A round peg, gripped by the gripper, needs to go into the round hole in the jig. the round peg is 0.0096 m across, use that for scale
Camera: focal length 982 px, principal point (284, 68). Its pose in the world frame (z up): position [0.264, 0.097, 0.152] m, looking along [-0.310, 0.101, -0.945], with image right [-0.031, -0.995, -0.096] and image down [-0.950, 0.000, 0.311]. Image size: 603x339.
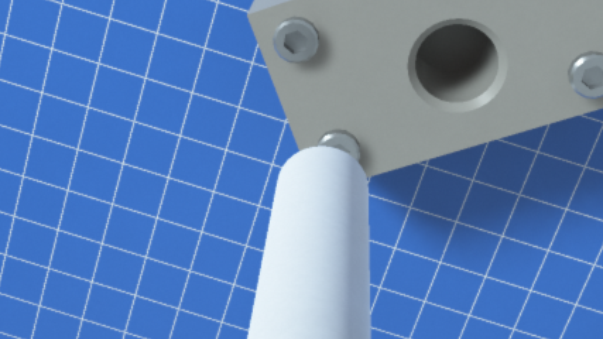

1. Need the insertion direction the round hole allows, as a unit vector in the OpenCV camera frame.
[0.10, -0.31, 0.95]

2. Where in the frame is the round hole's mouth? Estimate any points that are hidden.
(457, 66)

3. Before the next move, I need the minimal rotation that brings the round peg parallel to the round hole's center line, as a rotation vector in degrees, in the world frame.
[-1, 0, 0]

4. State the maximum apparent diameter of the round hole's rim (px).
84 px

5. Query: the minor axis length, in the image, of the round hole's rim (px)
78 px

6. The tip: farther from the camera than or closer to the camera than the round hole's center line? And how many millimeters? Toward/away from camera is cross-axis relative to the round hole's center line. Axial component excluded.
0.0 mm

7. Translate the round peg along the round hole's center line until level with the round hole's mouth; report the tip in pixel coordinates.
(338, 71)

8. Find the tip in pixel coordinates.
(322, 184)

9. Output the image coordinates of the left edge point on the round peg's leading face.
(287, 185)

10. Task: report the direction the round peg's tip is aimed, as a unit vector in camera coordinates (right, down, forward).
[0.07, -0.31, 0.95]

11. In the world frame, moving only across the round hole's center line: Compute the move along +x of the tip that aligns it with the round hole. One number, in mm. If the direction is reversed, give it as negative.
+0.8

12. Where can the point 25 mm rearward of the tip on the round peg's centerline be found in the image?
(311, 314)

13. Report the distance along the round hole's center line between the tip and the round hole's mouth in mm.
37.9 mm

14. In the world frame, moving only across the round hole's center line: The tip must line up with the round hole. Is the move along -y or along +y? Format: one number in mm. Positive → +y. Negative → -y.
-16.7

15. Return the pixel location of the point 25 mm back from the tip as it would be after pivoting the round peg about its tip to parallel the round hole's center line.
(305, 313)
